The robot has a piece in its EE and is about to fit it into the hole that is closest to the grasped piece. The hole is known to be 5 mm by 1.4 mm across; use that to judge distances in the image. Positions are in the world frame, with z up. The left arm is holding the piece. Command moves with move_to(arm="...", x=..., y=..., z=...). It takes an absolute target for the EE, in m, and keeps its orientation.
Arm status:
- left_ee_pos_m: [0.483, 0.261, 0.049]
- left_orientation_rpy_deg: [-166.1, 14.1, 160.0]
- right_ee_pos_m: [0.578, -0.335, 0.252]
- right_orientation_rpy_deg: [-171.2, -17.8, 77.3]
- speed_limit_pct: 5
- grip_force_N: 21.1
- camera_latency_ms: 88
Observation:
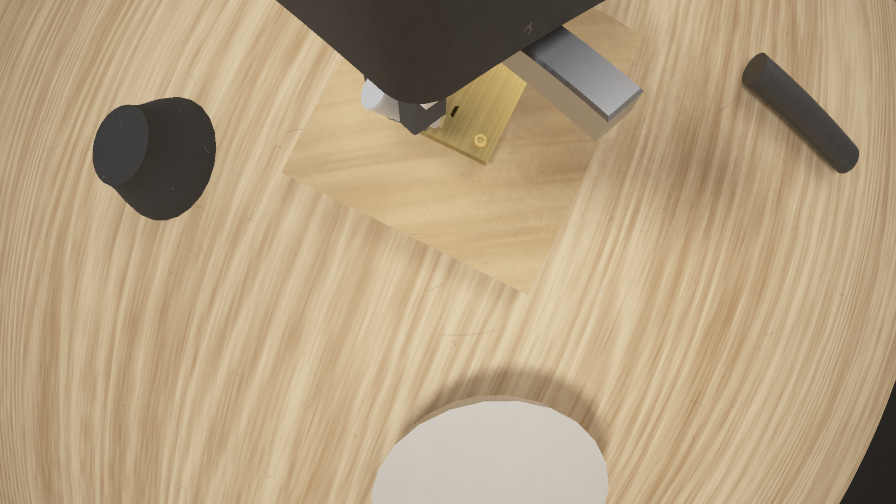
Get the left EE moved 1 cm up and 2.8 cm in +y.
move_to(arm="left", x=0.483, y=0.289, z=0.059)
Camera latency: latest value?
88 ms
